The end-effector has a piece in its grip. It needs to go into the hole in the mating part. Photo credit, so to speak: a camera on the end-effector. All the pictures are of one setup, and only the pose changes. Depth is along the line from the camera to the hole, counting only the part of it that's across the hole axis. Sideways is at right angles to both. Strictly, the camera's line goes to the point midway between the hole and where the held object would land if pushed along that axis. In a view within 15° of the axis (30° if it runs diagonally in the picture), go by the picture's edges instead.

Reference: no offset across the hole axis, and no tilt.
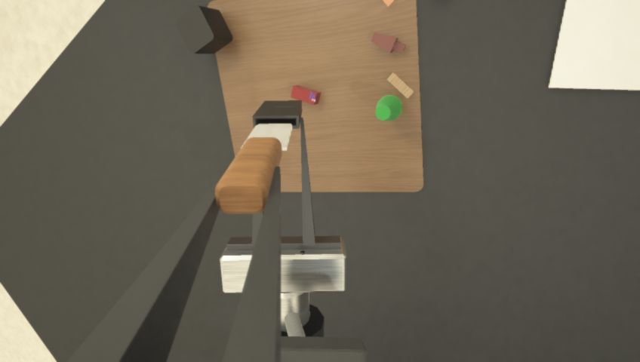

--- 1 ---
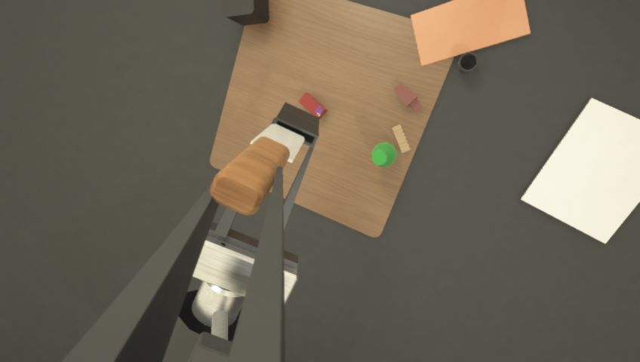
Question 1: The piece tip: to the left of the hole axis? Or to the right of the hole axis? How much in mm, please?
3.9 mm left

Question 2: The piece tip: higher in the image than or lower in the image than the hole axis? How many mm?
2.2 mm higher

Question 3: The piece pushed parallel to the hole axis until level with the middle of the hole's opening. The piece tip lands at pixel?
(289, 130)

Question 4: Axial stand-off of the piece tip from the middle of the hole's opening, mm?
Hard to tell when looking along the axis: about 0 to 13 mm. A look from the side would help.

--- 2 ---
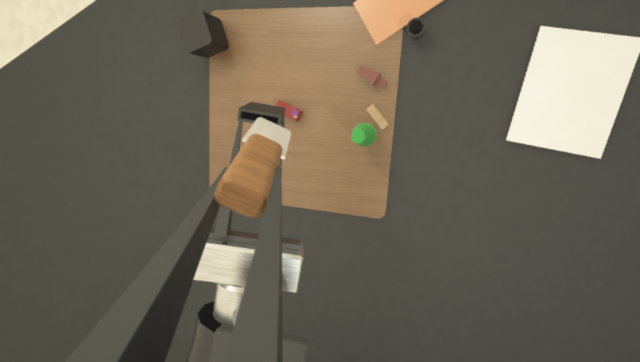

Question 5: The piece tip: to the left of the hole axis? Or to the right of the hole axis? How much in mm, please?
14.6 mm right

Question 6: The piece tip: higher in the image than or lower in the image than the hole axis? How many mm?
1.5 mm lower

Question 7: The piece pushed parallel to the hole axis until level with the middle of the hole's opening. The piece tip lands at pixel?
(277, 119)

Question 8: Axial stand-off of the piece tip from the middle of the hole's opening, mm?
Hard to tell when looking along the axis: about 8 to 39 mm. A look from the side would help.

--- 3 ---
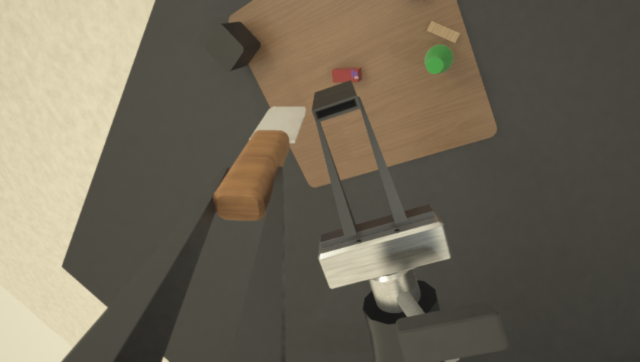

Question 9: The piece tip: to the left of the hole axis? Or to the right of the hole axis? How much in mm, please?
34.0 mm left

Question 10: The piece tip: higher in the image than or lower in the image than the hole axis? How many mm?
2.1 mm higher

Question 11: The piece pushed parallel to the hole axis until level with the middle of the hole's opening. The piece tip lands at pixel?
(289, 106)

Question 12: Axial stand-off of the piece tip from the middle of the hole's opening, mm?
Hard to tell when looking along the axis: about 0 to 13 mm. A look from the side would help.

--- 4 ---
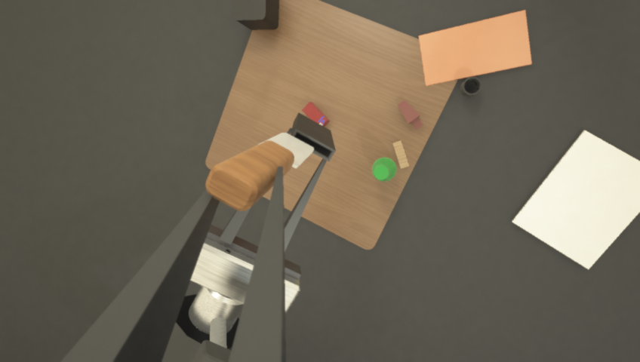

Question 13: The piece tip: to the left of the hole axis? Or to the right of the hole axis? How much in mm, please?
9.7 mm left

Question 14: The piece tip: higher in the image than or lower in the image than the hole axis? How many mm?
4.4 mm higher

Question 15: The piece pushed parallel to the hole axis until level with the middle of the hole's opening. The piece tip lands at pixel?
(299, 139)

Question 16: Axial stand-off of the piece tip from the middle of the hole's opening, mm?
Hard to tell when looking along the axis: about 0 to 13 mm. A look from the side would help.

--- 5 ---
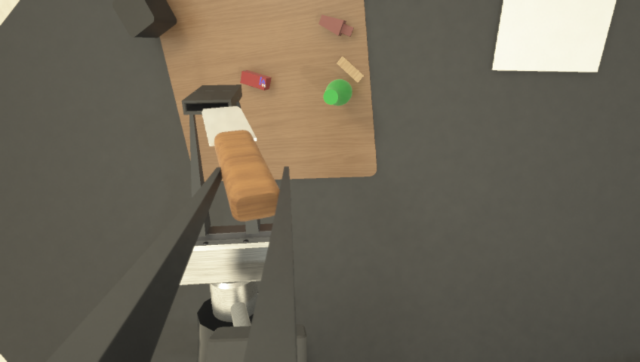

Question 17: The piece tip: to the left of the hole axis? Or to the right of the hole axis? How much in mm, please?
10.5 mm right

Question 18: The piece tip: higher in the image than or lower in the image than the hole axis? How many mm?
0.5 mm higher

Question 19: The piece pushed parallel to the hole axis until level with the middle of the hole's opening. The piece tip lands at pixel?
(221, 106)

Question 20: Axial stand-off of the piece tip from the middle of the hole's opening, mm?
Hard to tell from this far: about 0 to 17 mm. A closer look would settle it.

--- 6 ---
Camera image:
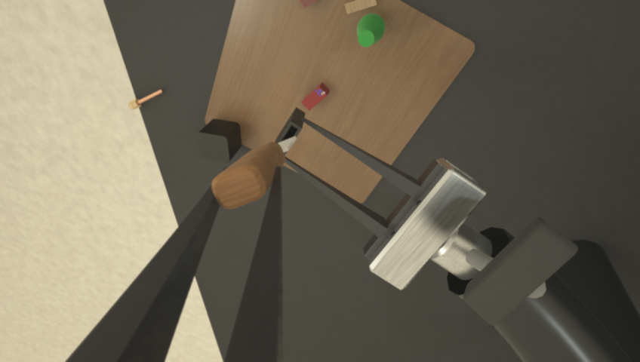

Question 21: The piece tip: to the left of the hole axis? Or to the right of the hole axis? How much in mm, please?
2.7 mm left

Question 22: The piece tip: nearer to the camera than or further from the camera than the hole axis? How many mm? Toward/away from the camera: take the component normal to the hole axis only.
0.7 mm nearer

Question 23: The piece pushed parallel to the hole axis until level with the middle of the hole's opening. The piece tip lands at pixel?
(281, 141)

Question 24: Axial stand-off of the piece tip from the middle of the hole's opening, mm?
Hard to tell from this far: about 0 to 12 mm. A closer look would settle it.

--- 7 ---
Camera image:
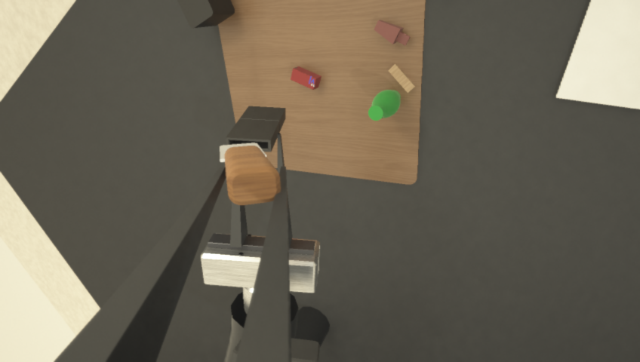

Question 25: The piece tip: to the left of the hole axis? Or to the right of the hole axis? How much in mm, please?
6.6 mm left

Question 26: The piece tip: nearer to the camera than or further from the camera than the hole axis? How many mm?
0.8 mm nearer

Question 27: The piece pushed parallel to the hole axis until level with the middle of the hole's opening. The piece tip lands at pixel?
(241, 139)

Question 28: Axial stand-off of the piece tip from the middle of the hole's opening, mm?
9.1 mm
